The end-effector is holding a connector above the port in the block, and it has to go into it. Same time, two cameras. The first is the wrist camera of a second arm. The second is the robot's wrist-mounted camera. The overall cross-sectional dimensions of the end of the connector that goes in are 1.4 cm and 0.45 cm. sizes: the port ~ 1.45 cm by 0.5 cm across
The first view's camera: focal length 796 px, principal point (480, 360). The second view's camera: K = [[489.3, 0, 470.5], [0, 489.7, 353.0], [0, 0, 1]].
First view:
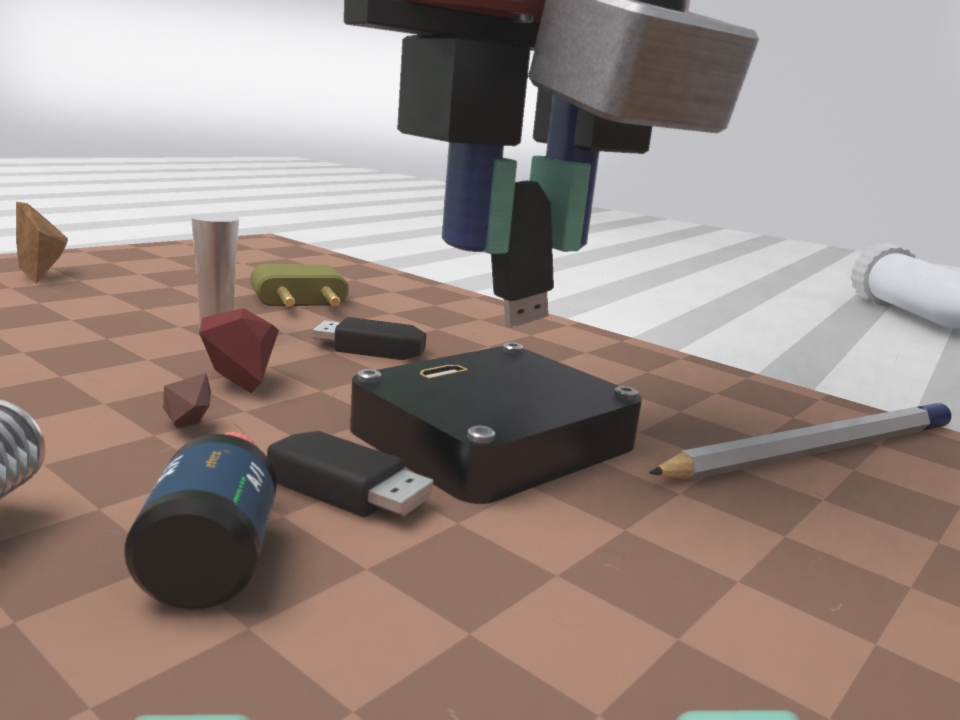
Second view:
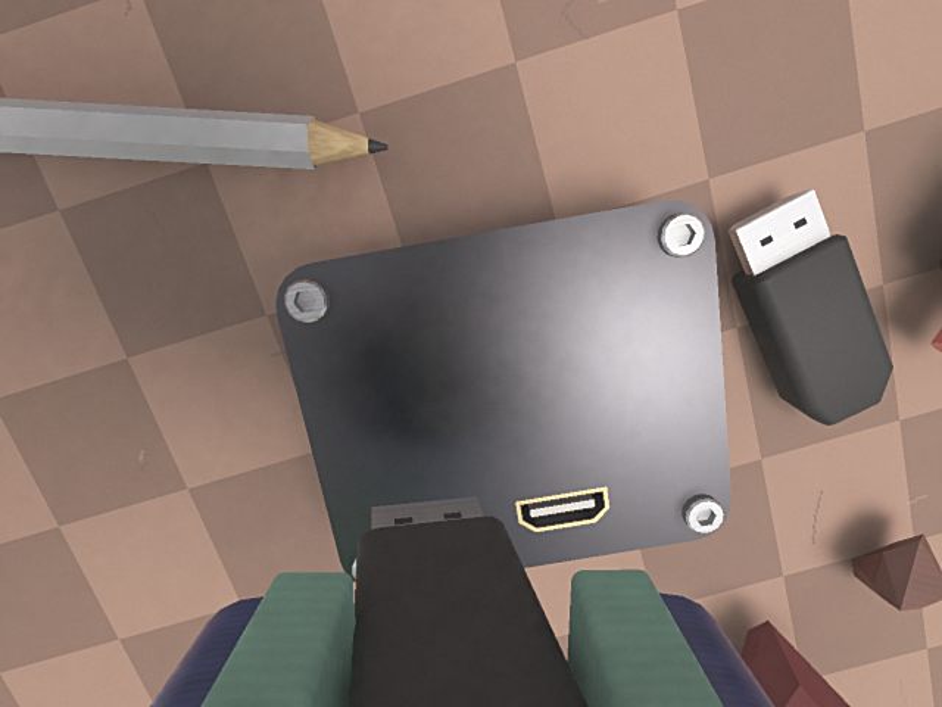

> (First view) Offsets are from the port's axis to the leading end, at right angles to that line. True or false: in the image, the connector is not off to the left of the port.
True
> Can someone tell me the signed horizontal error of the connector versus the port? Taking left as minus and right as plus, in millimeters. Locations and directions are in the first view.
+24 mm
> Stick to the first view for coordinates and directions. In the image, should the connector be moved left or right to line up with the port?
Left
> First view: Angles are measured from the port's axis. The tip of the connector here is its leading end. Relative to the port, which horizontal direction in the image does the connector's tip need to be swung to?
Left
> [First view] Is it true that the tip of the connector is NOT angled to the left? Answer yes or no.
yes
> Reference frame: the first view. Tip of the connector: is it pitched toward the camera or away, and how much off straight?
Away, 5°
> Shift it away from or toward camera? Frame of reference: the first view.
Toward
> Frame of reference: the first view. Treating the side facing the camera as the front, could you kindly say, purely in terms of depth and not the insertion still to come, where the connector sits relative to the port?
Behind it
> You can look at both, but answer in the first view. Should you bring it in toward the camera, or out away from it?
In toward the camera
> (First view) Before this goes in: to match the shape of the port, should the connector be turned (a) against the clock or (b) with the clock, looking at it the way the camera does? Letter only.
a
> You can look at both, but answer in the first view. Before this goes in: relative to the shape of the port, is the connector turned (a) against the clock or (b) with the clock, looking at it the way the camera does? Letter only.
b
